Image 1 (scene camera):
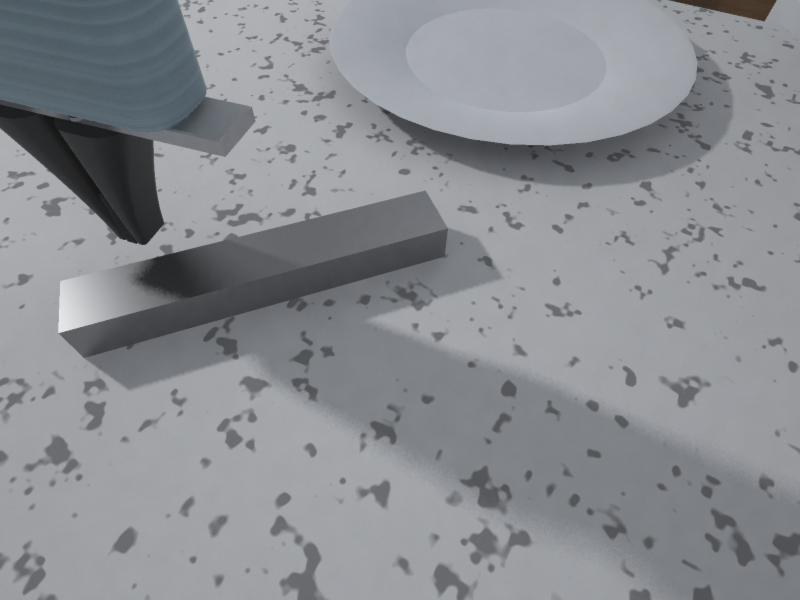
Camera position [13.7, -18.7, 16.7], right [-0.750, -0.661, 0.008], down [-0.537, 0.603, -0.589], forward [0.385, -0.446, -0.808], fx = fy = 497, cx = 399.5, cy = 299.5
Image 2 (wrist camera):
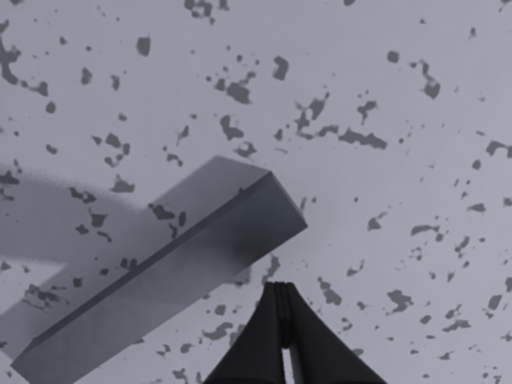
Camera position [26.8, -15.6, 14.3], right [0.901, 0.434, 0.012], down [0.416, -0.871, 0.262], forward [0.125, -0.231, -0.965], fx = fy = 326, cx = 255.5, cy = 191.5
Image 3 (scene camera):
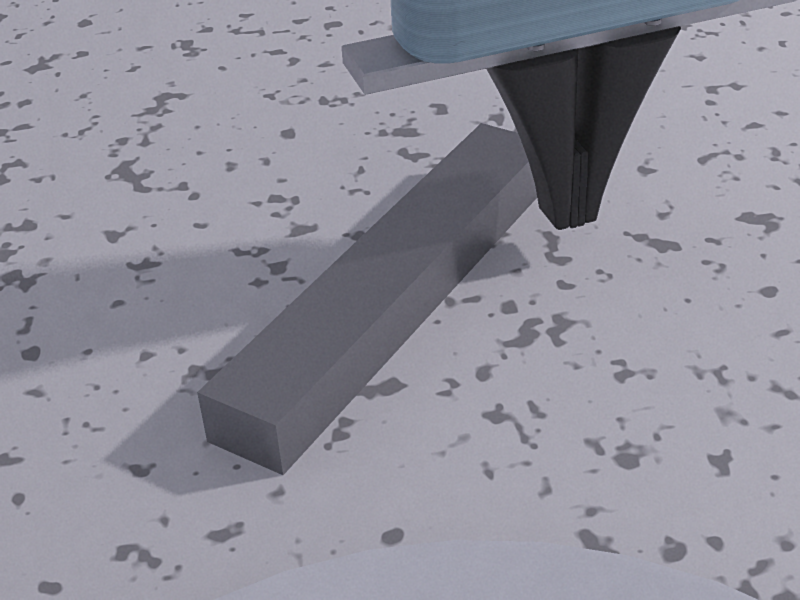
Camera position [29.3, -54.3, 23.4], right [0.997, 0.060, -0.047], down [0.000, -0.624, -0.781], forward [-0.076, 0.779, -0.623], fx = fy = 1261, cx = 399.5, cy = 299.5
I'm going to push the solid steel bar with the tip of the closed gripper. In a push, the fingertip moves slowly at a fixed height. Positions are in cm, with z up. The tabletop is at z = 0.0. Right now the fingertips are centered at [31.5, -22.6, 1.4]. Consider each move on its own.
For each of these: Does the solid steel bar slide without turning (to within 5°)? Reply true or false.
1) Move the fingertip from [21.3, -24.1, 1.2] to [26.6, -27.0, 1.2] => false
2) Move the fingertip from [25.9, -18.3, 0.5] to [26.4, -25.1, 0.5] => false
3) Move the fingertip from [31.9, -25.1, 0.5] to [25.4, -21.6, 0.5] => false
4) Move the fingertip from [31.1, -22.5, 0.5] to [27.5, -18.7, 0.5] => false
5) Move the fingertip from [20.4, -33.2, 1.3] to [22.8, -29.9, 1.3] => true
